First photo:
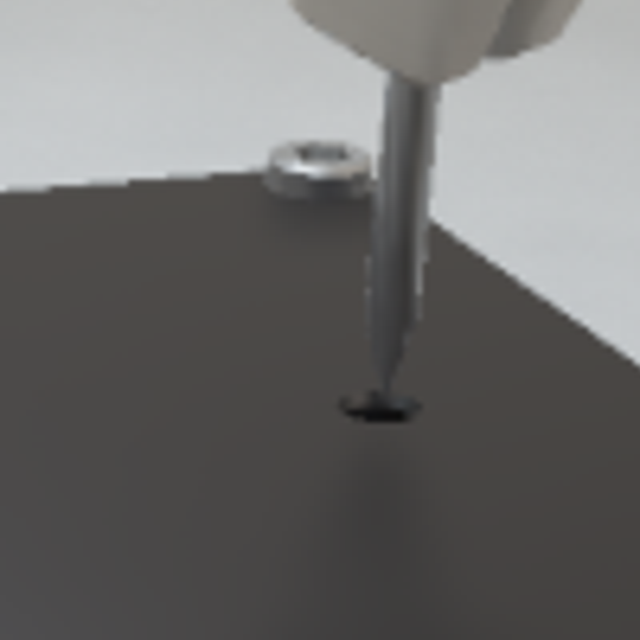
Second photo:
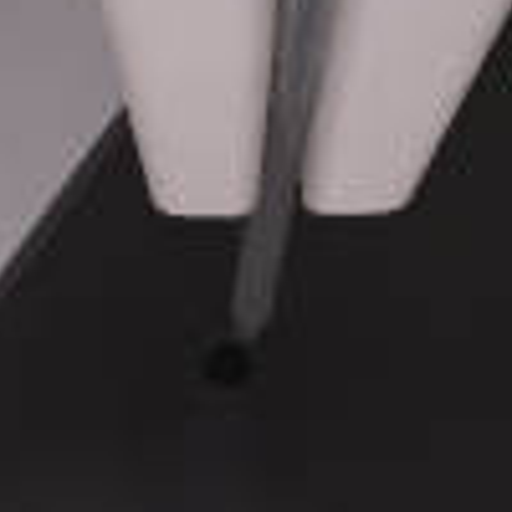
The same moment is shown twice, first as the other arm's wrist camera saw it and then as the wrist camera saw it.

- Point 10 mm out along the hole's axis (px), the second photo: (251, 275)
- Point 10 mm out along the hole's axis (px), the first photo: (394, 212)
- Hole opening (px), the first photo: (380, 407)
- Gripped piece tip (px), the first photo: (383, 391)
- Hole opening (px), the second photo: (230, 358)
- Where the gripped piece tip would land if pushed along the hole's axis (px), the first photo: (382, 414)
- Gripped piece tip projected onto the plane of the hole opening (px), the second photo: (242, 350)
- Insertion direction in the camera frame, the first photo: [-0.03, 0.91, 0.41]
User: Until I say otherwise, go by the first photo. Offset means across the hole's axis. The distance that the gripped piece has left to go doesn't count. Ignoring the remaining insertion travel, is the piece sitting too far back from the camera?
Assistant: No.
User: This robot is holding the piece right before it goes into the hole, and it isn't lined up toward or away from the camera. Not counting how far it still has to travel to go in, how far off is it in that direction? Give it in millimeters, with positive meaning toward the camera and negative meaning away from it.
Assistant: +1.1 mm
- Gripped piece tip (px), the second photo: (245, 341)
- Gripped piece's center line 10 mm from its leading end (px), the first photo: (403, 193)
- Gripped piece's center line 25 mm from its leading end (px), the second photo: (295, 75)
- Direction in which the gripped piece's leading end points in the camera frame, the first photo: [-0.05, 0.92, 0.38]
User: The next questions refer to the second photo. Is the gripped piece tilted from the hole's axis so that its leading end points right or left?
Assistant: Right
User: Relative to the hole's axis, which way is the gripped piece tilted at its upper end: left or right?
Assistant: Left
